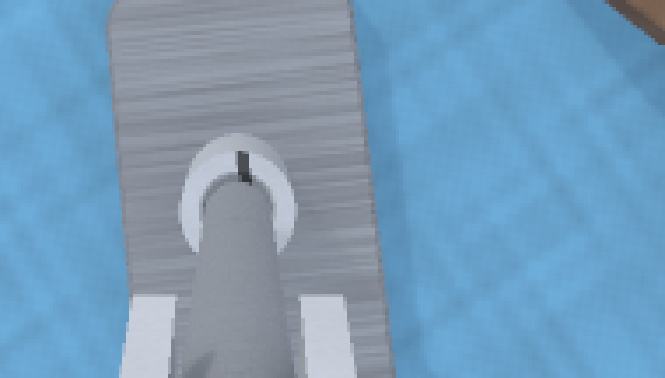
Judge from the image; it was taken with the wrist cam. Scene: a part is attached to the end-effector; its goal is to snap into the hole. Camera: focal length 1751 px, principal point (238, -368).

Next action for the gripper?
It's lined up and straight, so push it straight in.
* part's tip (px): (237, 217)
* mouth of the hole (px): (237, 211)
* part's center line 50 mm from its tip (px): (237, 274)
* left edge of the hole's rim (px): (202, 211)
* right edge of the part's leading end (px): (271, 217)
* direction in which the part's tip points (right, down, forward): [0.00, 0.19, 0.98]
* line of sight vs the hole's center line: 7°
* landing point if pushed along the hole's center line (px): (237, 212)
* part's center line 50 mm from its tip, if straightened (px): (237, 275)
